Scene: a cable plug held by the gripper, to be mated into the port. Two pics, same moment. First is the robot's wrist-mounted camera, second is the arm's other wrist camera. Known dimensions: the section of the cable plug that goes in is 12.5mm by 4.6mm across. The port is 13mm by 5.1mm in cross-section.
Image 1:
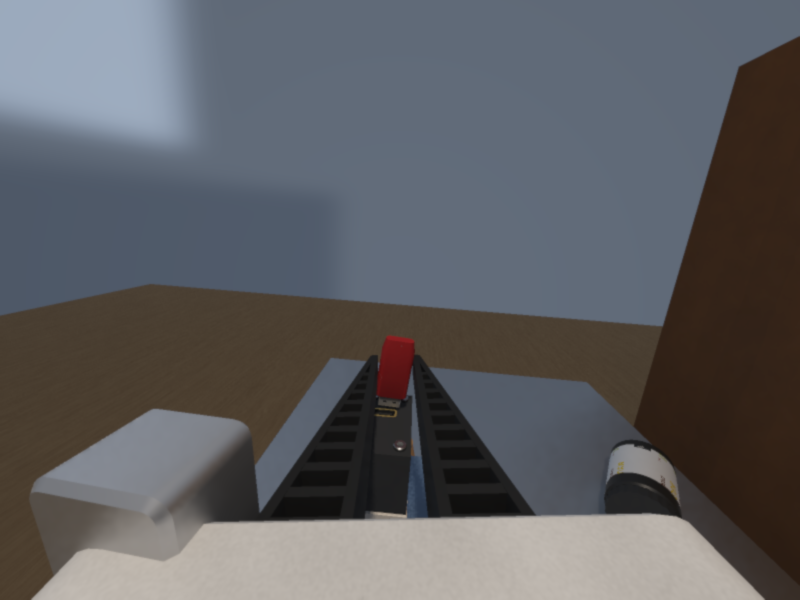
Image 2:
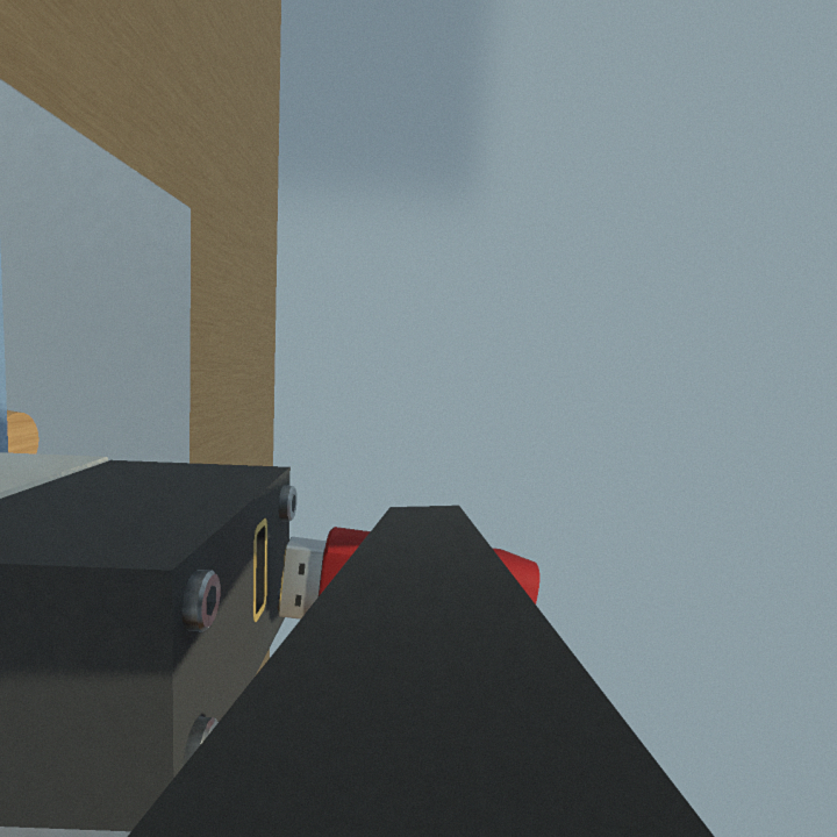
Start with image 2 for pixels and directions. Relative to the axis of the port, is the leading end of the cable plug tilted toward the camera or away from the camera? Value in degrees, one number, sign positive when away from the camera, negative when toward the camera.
-2.6

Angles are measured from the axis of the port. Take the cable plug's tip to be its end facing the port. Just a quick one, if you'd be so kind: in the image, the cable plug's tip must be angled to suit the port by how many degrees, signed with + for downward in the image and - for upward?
+5.2°

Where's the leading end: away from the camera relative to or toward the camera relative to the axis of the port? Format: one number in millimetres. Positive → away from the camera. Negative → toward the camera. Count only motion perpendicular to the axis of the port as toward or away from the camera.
+4.6

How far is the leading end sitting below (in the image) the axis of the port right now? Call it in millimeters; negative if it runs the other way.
+0.9

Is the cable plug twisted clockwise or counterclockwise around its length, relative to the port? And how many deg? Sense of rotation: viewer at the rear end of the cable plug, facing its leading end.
Counterclockwise, 4.1°
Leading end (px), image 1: [388, 404]
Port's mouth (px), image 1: [383, 412]
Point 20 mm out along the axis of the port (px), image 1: [385, 380]
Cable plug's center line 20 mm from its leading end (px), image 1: [394, 373]
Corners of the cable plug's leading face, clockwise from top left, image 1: [378, 400], [399, 403], [399, 408], [377, 405]
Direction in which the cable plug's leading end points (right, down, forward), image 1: [-0.16, 0.96, 0.24]
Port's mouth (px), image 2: [260, 569]
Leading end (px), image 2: [284, 575]
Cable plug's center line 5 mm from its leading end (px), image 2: [315, 580]
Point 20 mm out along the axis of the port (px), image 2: [387, 574]
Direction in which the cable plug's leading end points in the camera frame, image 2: [-0.99, -0.14, -0.02]
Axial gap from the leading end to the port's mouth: 2.9 mm
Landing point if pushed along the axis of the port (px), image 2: [266, 575]
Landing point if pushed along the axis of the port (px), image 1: [388, 408]
